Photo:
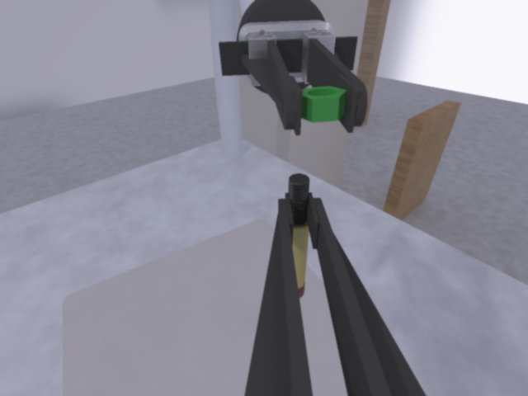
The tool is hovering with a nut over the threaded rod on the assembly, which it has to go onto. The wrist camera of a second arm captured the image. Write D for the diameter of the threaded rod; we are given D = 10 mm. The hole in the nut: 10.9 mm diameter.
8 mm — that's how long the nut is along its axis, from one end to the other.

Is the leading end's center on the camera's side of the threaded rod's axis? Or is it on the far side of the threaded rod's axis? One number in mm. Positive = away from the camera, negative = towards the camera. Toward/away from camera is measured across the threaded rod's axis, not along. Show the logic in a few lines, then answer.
Leading end at x=320, y=115, threaded rod at x=299, y=178
Gap along the axis ≈ 30.2 mm
Pushed straight on, it lands at x=315, y=181
Its miss has a component of 2.4 px towards the camera
Scale that way ≈ 1.18 px/mm
Offset = 2.4 / 1.18 = 2.0 mm
So: -2.0
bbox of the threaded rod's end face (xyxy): [288, 173, 309, 184]
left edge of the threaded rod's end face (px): x=288, y=177
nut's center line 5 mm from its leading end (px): x=321, y=101
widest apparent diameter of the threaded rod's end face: 21 px
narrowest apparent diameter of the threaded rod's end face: 11 px
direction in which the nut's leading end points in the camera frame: [0.07, 0.83, 0.56]
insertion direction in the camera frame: [0.03, 0.81, 0.58]
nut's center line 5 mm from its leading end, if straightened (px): x=321, y=102
